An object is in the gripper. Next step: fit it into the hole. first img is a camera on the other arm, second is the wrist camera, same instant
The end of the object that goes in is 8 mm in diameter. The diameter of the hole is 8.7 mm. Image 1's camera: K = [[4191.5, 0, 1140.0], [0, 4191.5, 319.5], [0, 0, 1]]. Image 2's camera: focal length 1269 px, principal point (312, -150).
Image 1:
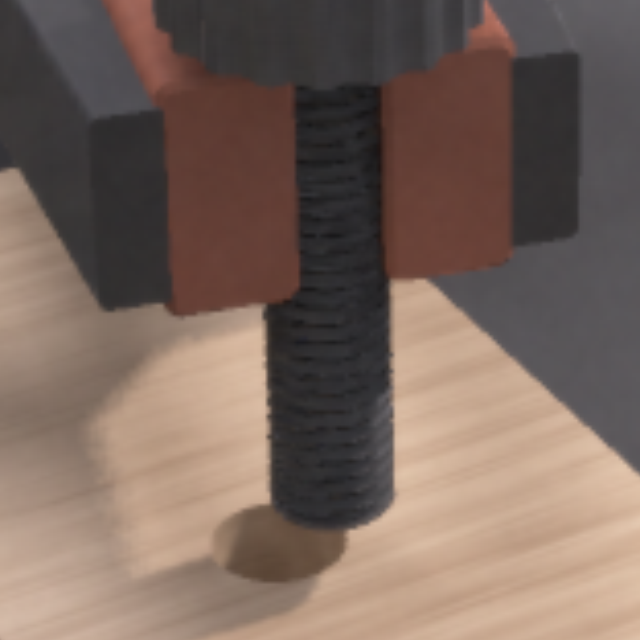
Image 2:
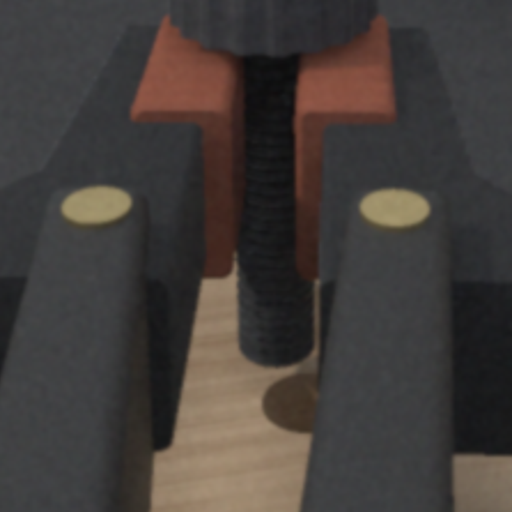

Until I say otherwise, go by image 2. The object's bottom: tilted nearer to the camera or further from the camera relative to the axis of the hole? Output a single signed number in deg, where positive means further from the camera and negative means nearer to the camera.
0

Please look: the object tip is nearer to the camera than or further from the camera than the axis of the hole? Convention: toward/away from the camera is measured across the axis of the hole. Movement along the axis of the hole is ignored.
further

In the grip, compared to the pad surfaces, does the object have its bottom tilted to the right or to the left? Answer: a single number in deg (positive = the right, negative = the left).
0

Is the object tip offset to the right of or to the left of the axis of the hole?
left

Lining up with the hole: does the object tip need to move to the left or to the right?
right
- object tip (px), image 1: (332, 498)
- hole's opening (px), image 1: (278, 542)
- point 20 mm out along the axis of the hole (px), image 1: (269, 278)
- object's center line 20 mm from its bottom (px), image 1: (325, 229)
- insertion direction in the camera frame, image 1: [-0.08, 0.84, 0.54]
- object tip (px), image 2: (277, 344)
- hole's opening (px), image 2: (305, 402)
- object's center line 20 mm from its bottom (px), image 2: (275, 162)
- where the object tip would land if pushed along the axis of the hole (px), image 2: (277, 384)
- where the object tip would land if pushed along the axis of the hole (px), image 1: (334, 556)
